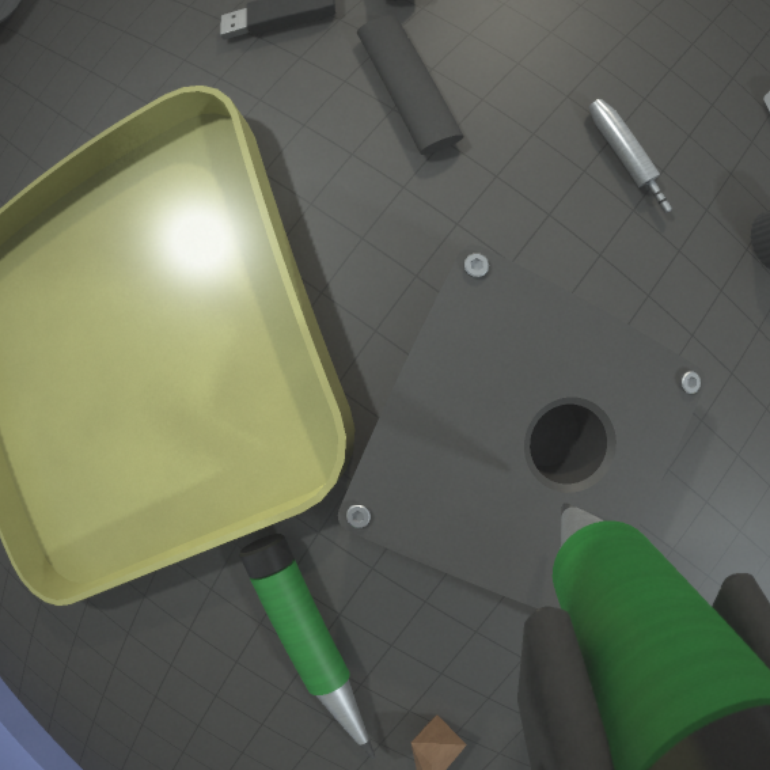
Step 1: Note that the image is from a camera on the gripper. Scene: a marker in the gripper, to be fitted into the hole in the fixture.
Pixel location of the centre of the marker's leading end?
(565, 506)
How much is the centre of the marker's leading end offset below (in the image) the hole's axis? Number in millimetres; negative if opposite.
13.8
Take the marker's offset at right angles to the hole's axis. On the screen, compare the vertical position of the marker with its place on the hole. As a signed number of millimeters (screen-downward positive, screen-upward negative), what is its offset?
+13.8 mm
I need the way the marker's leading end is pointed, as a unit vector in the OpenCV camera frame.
[0.00, -0.14, 0.99]
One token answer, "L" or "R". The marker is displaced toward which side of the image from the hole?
L
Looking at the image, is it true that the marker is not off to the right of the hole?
Yes
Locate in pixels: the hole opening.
(571, 445)
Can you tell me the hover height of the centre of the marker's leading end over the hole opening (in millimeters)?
11.5 mm
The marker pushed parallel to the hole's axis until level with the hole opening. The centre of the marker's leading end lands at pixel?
(554, 495)
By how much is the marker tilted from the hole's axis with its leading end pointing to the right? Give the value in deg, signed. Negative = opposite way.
6
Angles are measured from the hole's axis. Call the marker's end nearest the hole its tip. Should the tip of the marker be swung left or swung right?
It should be swung left.
